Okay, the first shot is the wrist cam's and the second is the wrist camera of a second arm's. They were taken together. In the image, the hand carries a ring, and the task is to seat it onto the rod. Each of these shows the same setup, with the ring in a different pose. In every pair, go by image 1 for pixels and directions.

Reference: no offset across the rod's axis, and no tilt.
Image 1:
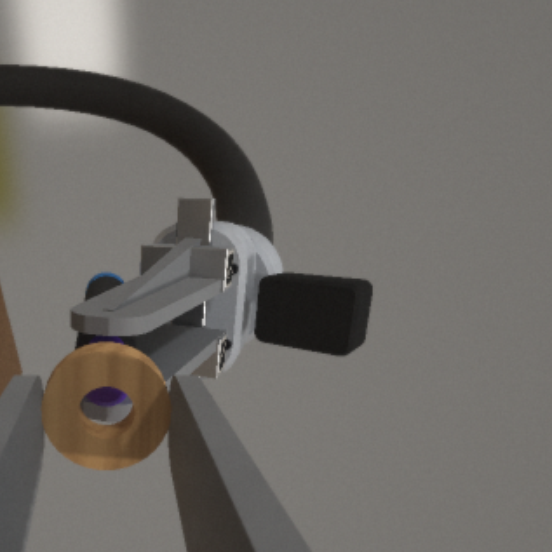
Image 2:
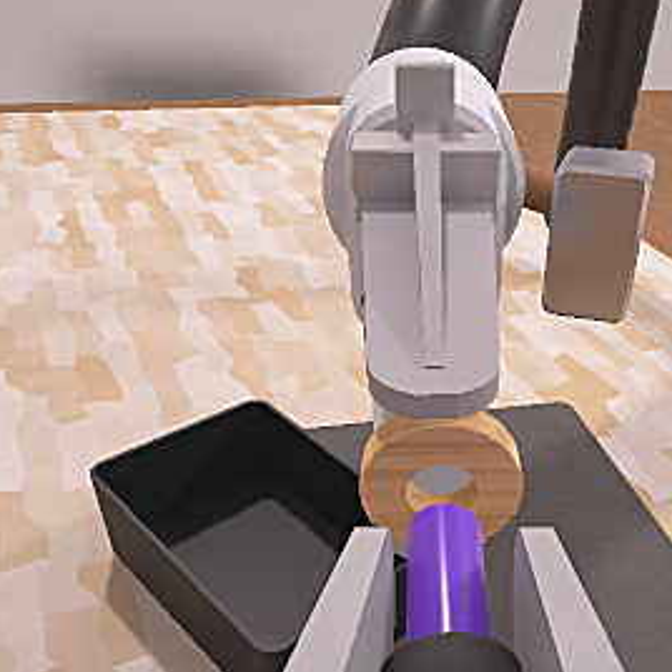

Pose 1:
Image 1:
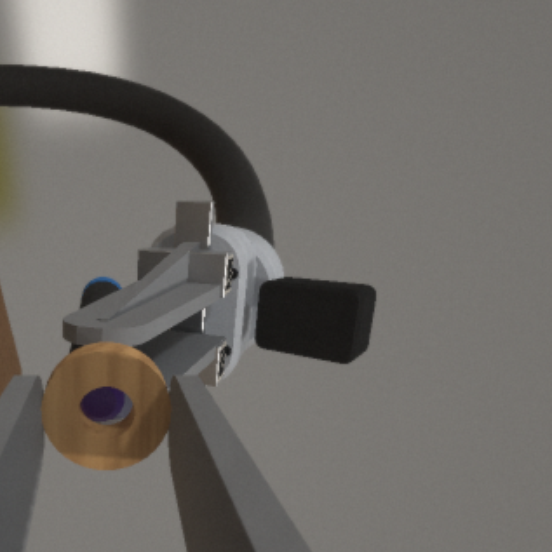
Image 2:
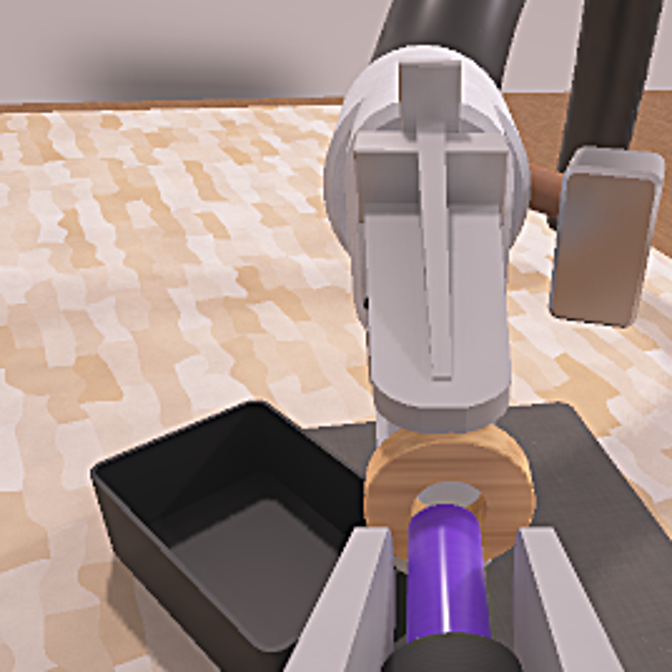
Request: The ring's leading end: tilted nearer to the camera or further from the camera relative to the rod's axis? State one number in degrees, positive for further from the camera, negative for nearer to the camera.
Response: 0
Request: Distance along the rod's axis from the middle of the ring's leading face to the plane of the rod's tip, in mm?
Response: 1.4 mm

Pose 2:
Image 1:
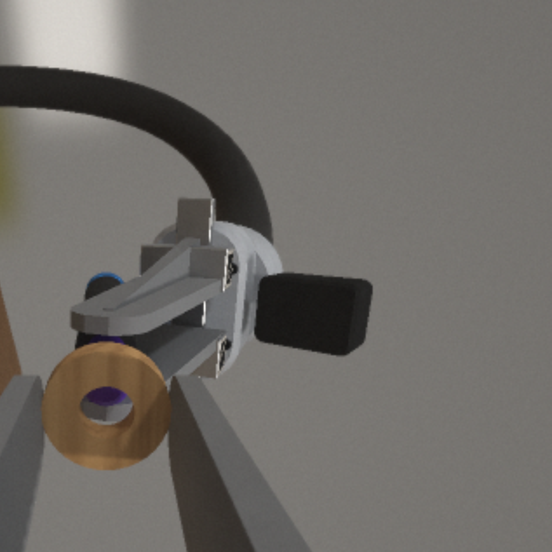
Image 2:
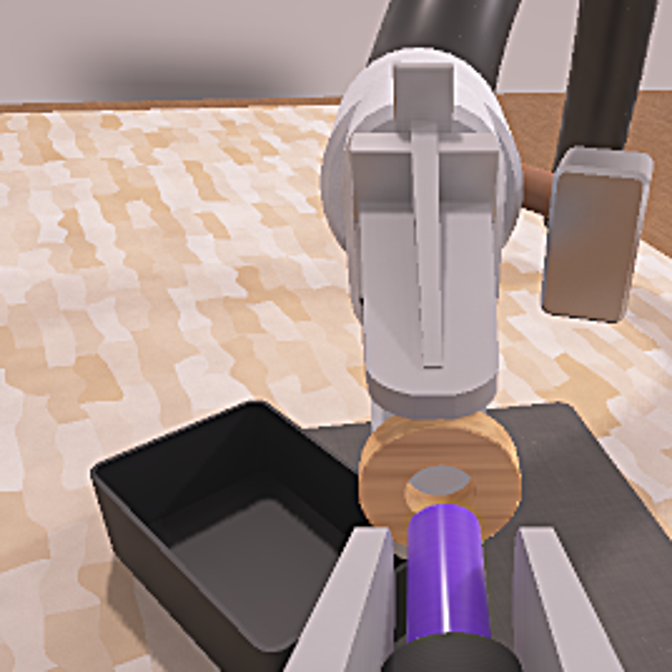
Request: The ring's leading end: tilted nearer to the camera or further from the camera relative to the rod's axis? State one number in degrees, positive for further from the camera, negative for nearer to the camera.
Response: 0
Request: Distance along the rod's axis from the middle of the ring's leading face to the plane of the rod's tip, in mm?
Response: 7.4 mm

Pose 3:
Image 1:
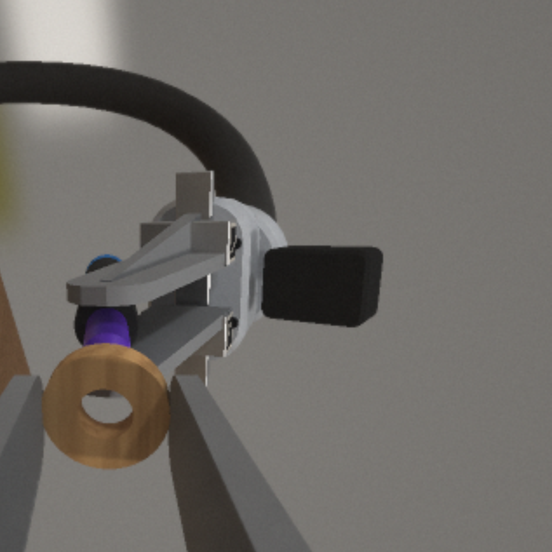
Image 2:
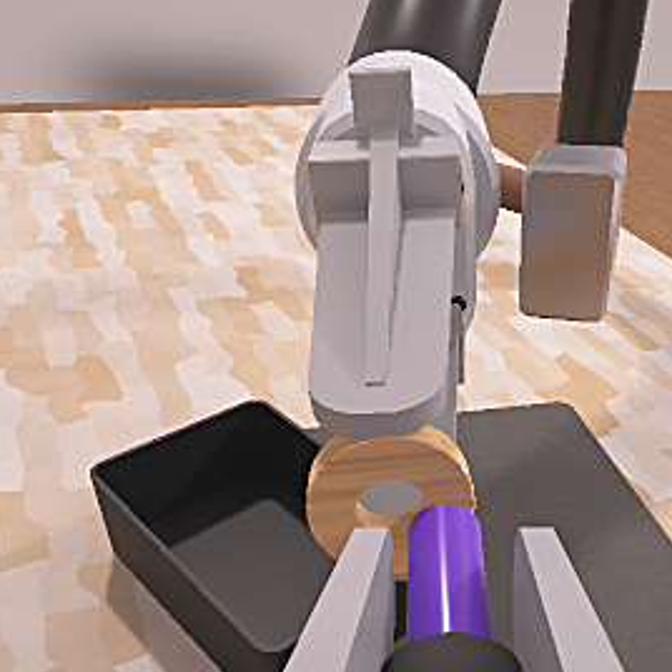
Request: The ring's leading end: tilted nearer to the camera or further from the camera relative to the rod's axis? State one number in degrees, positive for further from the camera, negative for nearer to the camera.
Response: -5
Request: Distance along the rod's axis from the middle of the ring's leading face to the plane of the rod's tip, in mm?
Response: 3.4 mm

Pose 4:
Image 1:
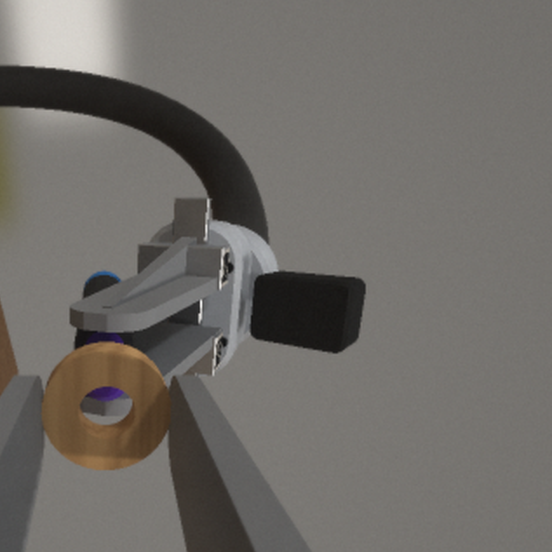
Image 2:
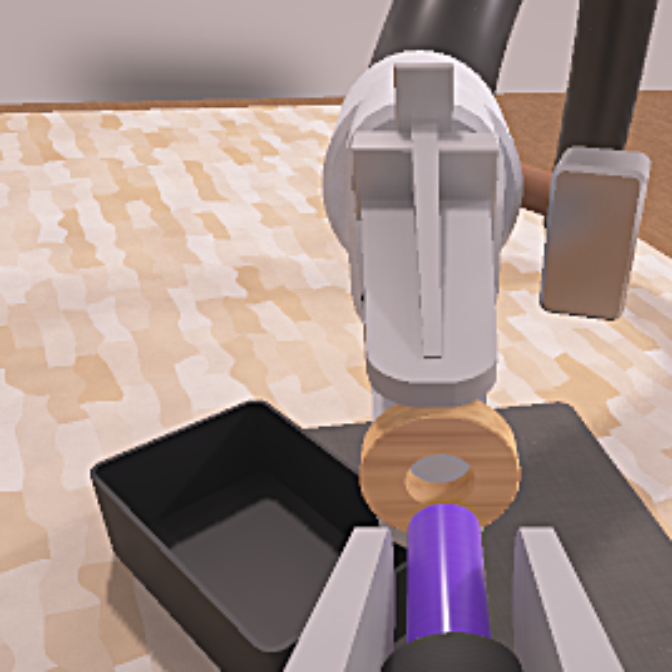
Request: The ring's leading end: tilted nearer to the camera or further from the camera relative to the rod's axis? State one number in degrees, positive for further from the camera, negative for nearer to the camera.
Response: 0
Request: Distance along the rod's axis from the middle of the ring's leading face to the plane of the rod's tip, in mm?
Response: 10.6 mm

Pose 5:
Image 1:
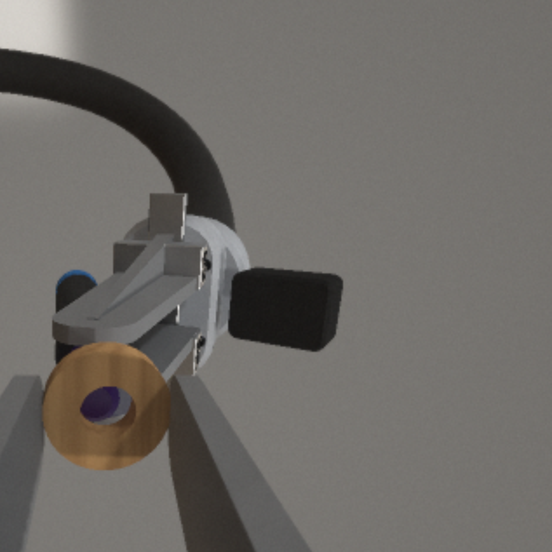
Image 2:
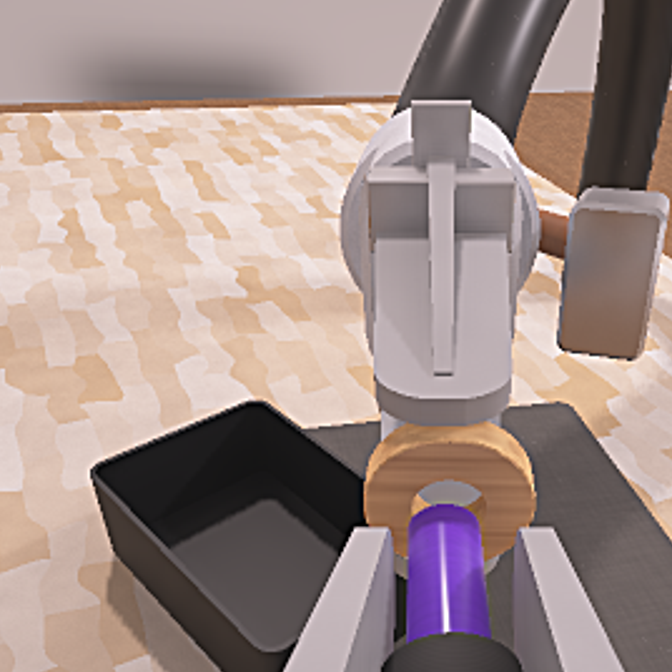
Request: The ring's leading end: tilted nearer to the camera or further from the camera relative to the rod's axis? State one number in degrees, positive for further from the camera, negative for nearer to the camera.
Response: 2
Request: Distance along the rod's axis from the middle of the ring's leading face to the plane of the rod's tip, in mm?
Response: 1.0 mm
